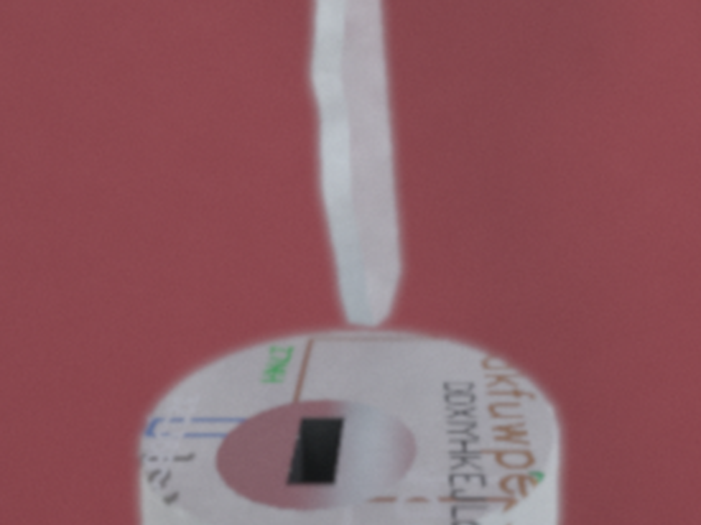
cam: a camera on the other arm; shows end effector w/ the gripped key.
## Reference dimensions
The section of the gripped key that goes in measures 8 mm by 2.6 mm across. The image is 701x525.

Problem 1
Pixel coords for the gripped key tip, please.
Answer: [368, 319]

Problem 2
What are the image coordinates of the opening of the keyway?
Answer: [317, 449]

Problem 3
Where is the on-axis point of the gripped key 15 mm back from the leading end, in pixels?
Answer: [354, 150]

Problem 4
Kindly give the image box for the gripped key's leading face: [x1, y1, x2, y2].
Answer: [348, 311, 388, 326]

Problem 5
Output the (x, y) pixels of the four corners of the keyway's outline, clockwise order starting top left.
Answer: [300, 417], [345, 417], [335, 486], [285, 486]

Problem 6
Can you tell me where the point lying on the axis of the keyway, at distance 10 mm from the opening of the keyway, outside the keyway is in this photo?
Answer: [314, 314]

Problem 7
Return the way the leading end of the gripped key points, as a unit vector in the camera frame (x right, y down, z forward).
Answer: [0.07, 0.99, 0.15]

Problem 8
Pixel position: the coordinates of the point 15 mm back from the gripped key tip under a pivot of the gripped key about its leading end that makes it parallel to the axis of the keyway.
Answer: [367, 149]

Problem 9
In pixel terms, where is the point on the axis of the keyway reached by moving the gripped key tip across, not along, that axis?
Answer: [316, 414]

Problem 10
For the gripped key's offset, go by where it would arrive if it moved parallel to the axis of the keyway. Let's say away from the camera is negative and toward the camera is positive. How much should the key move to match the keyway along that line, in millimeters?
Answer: +15.6 mm

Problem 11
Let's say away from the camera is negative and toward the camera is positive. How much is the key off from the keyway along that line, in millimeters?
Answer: -15.6 mm

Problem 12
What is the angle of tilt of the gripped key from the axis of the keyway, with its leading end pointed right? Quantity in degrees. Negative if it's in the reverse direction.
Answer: 4

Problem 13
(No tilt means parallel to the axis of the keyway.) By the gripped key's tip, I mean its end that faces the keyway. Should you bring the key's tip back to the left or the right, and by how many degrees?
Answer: The left, 4°

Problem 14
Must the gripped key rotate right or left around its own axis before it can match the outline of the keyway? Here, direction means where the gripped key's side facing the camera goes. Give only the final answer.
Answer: right

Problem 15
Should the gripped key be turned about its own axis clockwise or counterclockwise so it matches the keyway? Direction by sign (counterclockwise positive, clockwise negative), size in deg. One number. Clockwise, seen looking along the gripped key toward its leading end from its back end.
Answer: 26

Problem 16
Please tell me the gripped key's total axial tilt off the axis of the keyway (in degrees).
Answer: 4
